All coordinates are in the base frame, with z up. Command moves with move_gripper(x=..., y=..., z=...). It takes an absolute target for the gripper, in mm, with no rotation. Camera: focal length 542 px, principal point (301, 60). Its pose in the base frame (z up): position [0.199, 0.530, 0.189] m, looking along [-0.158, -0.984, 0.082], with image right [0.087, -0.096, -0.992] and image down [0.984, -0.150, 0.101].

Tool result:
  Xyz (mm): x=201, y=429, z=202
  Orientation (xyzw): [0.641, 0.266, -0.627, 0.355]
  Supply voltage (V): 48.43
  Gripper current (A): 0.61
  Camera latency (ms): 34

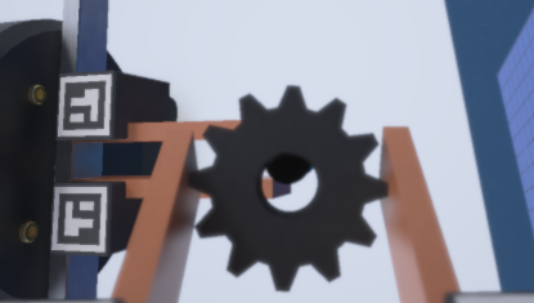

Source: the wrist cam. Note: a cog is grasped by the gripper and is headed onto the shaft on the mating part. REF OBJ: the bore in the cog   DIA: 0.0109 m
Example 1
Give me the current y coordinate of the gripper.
429 mm
